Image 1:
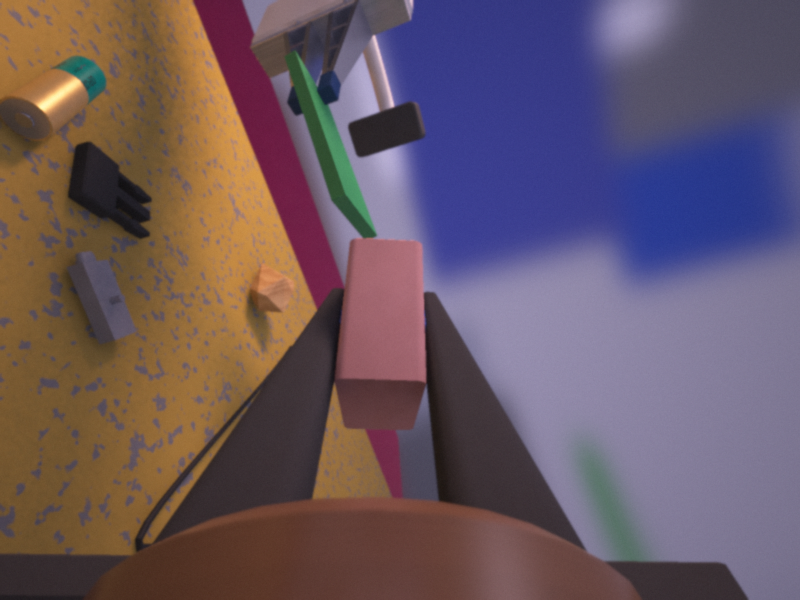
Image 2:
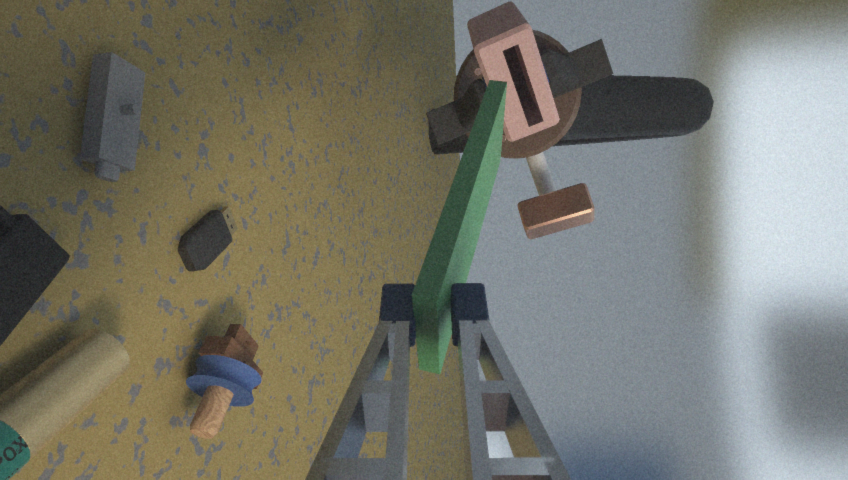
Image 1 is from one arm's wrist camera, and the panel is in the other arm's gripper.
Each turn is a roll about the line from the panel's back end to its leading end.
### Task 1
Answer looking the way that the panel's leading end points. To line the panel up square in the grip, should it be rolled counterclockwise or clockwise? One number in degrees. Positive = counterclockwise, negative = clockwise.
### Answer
-2

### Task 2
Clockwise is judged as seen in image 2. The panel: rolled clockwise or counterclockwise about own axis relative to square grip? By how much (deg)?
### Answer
2° counterclockwise
